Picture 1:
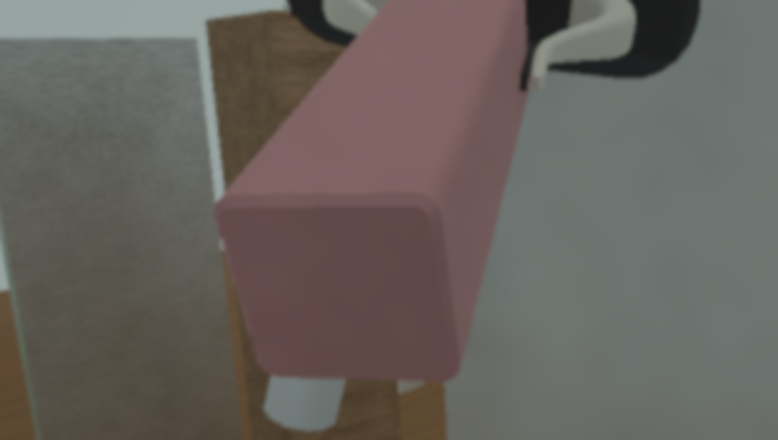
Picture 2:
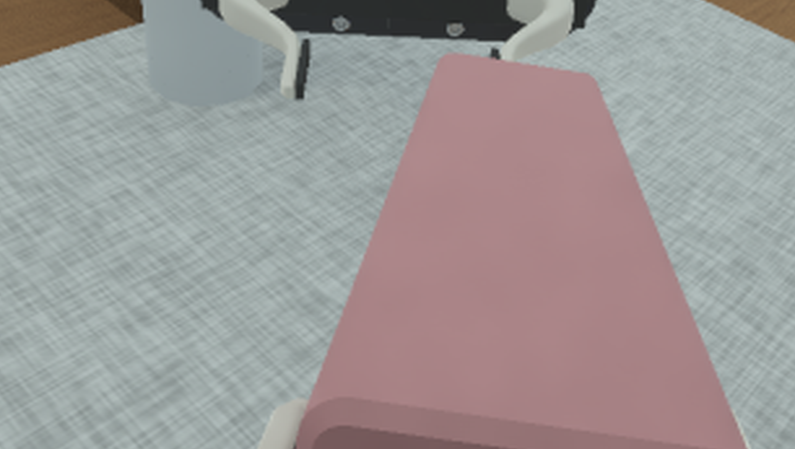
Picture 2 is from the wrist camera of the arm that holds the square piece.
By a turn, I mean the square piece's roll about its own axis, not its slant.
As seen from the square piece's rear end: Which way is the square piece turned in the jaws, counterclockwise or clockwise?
clockwise
